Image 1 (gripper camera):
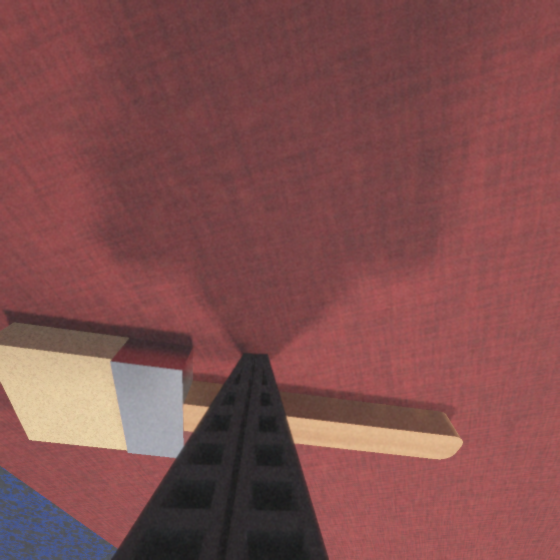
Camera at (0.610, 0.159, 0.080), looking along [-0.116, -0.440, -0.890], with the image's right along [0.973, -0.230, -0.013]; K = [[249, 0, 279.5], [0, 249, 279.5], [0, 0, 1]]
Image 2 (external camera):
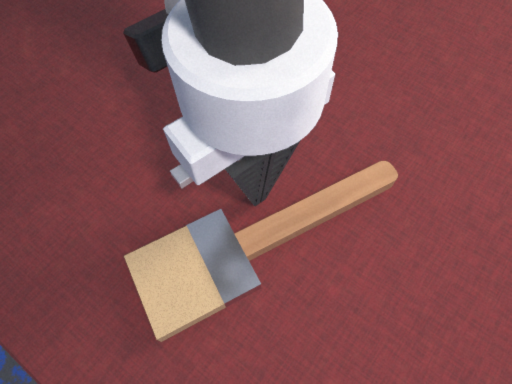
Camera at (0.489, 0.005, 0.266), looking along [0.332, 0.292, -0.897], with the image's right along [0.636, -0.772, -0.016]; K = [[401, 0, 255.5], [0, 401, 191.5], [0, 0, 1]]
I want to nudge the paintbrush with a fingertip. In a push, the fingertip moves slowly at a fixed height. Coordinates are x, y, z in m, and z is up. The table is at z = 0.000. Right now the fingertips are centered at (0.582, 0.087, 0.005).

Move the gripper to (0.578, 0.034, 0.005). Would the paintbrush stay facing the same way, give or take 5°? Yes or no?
No
